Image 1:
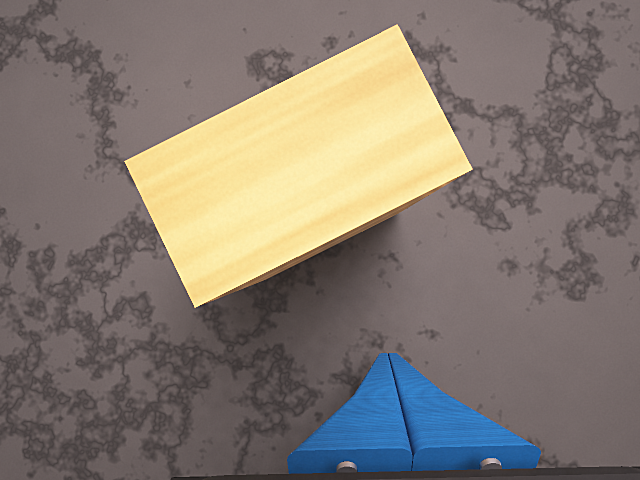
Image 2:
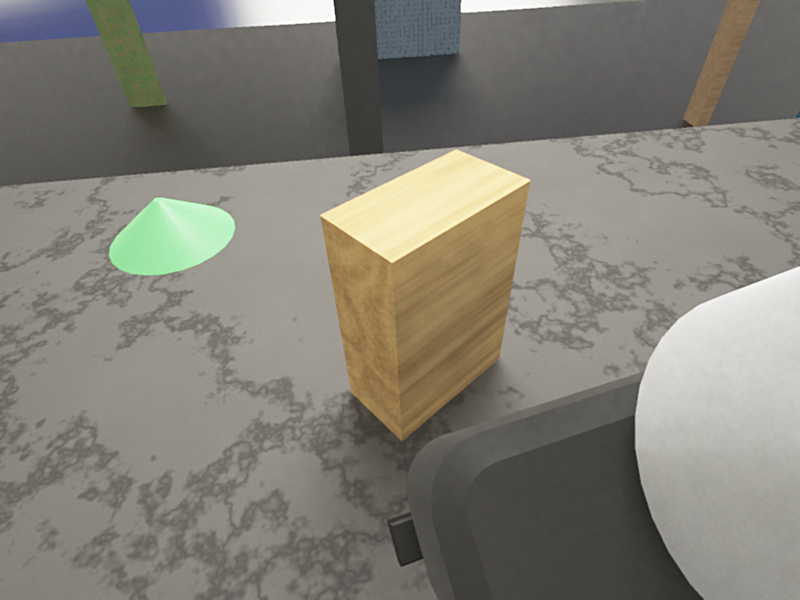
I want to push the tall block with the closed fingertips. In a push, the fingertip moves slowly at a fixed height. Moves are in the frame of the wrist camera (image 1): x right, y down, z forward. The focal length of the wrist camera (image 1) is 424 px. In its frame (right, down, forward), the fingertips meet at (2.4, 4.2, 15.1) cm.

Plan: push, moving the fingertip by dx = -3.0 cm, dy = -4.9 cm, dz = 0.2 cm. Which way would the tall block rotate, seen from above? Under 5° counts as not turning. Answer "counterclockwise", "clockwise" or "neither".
clockwise
